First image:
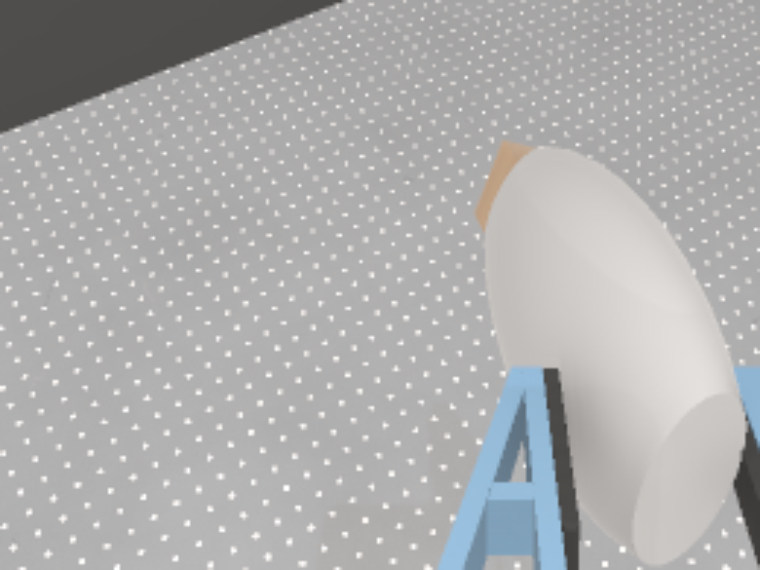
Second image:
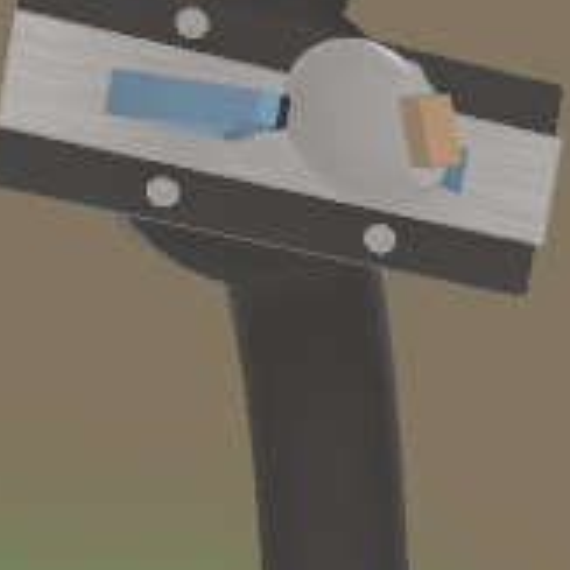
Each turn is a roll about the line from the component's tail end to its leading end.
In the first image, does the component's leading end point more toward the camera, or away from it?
Away
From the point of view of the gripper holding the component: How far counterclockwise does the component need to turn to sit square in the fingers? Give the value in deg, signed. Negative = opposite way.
+21
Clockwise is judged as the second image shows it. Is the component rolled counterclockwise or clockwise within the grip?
Counterclockwise
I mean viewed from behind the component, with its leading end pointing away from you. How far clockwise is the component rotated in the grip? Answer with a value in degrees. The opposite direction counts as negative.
+21
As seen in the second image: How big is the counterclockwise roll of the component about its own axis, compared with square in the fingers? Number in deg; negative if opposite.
+21
